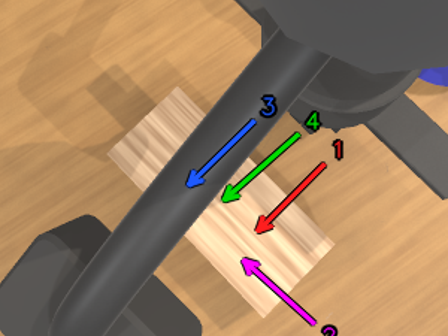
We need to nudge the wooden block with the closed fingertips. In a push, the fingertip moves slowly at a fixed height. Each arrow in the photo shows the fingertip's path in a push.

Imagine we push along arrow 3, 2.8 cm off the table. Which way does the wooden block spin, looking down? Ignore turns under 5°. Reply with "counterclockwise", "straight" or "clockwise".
counterclockwise
